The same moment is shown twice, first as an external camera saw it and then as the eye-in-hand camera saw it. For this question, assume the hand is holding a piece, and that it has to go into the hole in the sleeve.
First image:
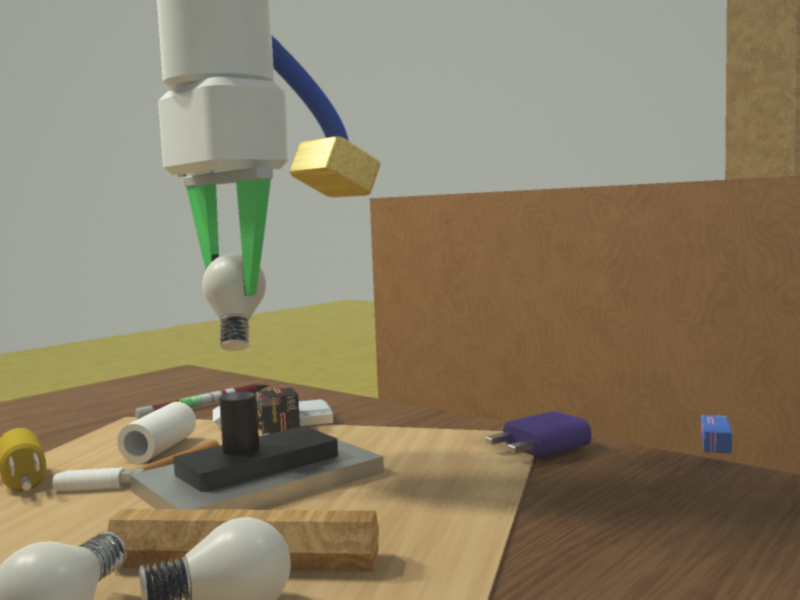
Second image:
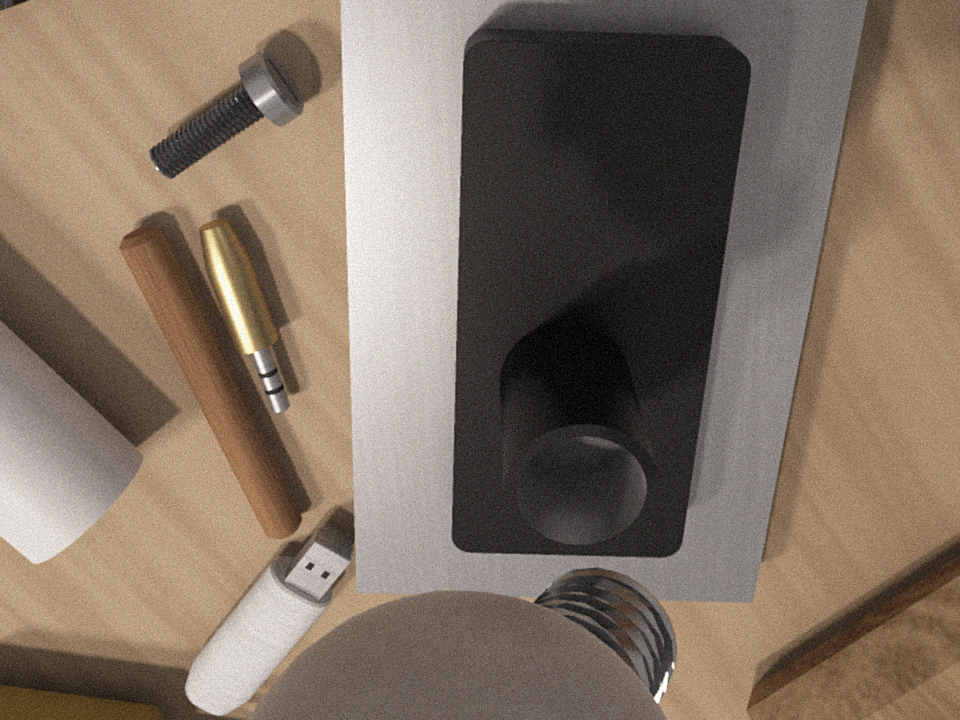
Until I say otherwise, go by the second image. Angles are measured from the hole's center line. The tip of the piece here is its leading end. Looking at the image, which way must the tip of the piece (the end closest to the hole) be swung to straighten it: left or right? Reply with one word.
left

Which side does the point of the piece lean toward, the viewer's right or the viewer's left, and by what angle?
The viewer's right, 20°

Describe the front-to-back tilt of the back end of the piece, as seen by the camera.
Leaning toward the camera

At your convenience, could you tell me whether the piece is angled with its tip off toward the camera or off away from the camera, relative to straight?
Away
